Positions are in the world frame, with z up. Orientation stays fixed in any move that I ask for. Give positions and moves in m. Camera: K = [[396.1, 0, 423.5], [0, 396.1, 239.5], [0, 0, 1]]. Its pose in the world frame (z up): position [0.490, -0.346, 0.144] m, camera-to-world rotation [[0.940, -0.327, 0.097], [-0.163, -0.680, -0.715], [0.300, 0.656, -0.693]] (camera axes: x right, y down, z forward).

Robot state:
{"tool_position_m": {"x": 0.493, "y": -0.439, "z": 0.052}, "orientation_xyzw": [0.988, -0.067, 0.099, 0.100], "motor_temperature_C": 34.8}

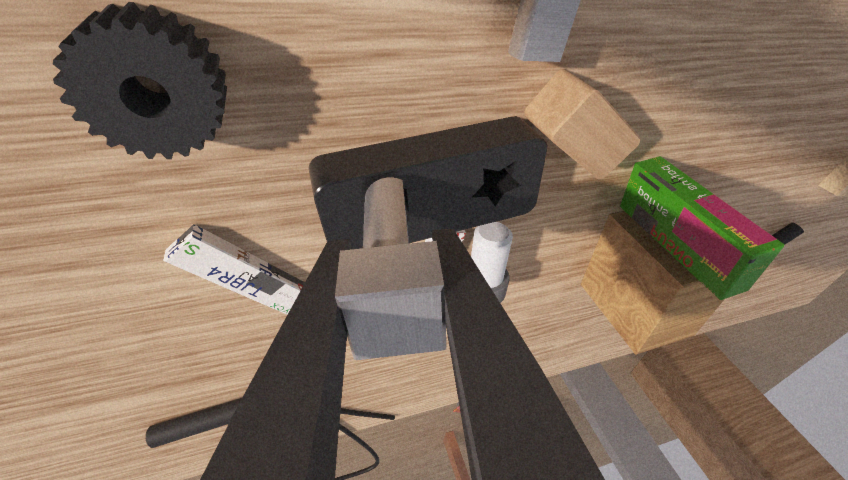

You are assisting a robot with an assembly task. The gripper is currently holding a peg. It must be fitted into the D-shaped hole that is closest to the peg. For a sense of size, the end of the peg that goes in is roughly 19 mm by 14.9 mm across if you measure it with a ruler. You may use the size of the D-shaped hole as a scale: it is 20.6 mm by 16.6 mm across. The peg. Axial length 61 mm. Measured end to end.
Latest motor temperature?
34.8 C
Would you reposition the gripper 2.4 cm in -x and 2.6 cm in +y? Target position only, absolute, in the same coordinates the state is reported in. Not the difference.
{"x": 0.469, "y": -0.413, "z": 0.052}
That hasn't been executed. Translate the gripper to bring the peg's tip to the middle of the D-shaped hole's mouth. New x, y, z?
{"x": 0.494, "y": -0.448, "z": 0.047}
